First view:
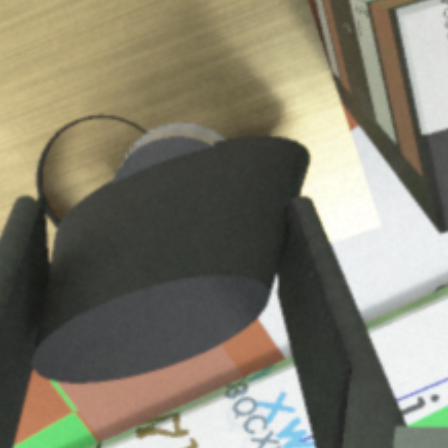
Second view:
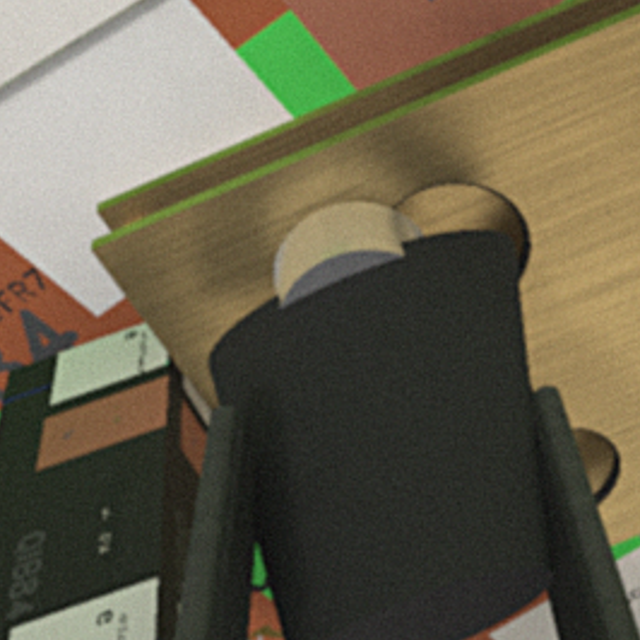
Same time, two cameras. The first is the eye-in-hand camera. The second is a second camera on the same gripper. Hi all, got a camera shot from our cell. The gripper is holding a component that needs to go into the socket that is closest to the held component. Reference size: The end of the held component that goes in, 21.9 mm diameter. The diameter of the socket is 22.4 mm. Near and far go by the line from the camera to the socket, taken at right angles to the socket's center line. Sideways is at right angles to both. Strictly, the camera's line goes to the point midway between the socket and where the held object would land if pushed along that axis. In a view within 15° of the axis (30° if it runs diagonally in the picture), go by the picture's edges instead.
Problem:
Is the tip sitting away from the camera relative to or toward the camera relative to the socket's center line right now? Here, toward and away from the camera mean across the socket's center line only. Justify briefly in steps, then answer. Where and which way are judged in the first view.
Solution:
The first view: tip at (182, 185), socket at (103, 184)
The second view: tip at (353, 266), socket at (449, 256)
Let g be the gap along the axis, d the offset away from the first view's camera, and s the offset to the right in the first view
s ≈ 12.6 mm
In the first view it looks -6.8 mm out along the axis: 0.29 g + 0.95 d - 0.14 s = -6.8
In the second view it looks -2.8 mm out along the axis: 0.58 g - 0.64 d - 0.5 s = -2.8
Solving: g = 0.1 mm, d = -5.3 mm
So: toward
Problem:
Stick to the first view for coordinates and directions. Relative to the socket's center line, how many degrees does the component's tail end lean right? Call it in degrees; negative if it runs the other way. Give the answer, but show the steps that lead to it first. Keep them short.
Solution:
Tip at (182, 185)
50 mm back along its center line: (156, 293)
If it were straight, that would be at (156, 293)
The difference has a component of 0.0 px left
At about 8.62 px/mm, that's 0.0 / 8.62 = 0.0 mm
Its tail end leans asin(0.0 / 50) = 0° that way
So: 0
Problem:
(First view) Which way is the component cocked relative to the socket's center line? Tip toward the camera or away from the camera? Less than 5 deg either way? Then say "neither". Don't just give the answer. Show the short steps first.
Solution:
If it were straight, the component would be seen about 15° from end-on
It's seen about 15° from end-on
Its tail end leans 15 - 15 = 0°
So: neither
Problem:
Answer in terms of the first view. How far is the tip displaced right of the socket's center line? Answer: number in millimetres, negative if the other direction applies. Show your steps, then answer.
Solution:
Tip at (182, 185), socket at (103, 184)
Gap along the axis ≈ 0.1 mm
Pushed straight in, it lands at (182, 185)
Its miss has a component of 73.1 px right
Scale that way ≈ 5.82 px/mm
Offset = 73.1 / 5.82 = 12.6 mm
So: 12.6
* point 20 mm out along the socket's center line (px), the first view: (84, 217)
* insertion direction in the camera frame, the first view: [0.08, -0.35, 0.94]
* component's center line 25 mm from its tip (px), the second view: (375, 382)
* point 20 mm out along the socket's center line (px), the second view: (478, 343)
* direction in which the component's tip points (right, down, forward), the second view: [-0.21, -0.59, 0.78]
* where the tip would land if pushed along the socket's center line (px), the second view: (353, 265)
